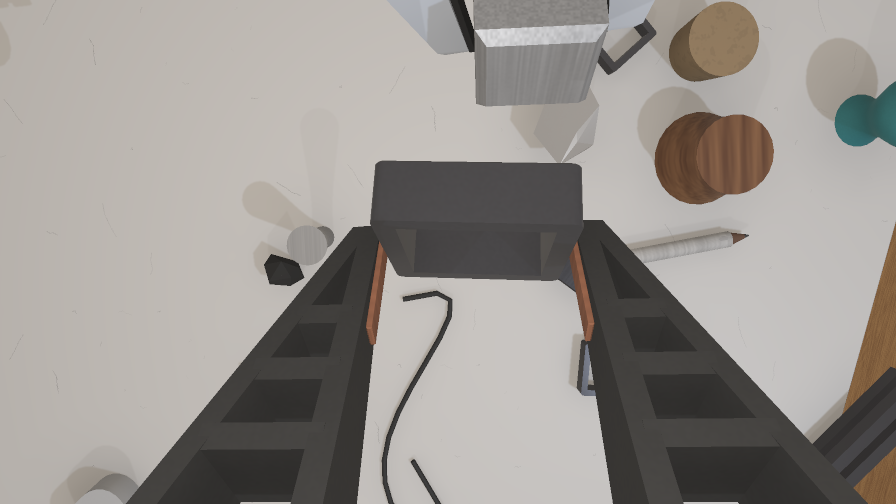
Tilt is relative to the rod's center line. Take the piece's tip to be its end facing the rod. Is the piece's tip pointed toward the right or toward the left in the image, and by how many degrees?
Toward the right, 3.1°
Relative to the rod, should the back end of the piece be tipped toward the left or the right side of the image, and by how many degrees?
Toward the right side, 3.1 degrees
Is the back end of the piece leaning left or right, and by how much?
Left, 3.1°
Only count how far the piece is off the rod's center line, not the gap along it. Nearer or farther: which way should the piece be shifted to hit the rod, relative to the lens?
Farther
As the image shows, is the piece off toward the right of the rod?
No
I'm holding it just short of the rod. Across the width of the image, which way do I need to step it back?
To the right.
